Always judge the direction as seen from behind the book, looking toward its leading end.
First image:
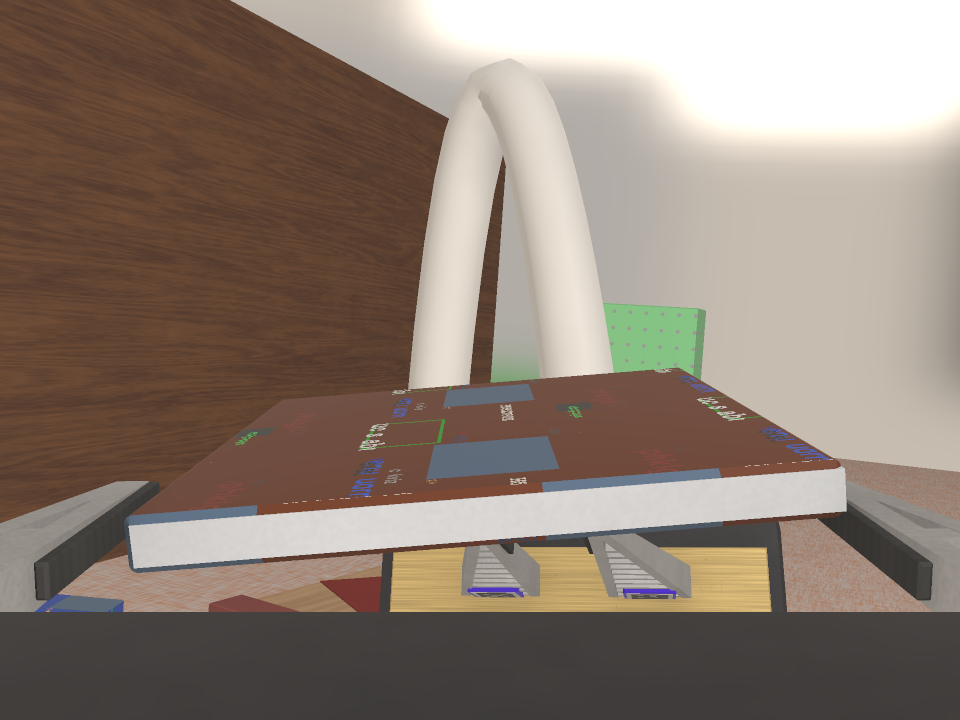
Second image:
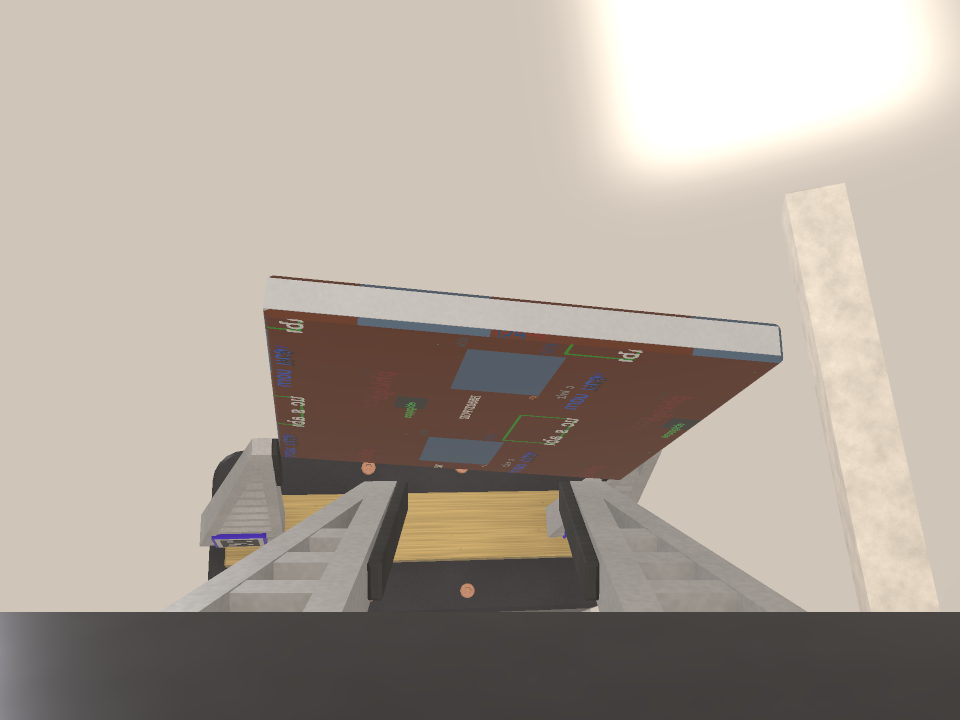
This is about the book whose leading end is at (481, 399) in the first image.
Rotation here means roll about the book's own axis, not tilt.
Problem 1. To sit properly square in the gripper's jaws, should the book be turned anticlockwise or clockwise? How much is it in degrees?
clockwise, 5 deg
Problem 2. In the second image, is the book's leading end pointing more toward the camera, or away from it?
toward
